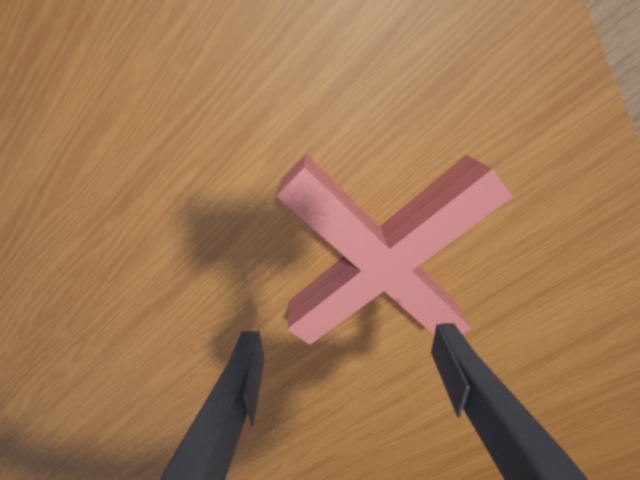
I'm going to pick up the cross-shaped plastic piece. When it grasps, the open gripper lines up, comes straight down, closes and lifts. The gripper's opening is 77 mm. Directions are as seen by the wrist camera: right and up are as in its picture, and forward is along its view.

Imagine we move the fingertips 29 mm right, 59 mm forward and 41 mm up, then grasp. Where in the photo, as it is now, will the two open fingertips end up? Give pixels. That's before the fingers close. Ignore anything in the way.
(324, 249) and (443, 244)

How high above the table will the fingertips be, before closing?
6 mm

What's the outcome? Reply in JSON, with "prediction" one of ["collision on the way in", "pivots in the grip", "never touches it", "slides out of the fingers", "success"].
{"prediction": "success"}
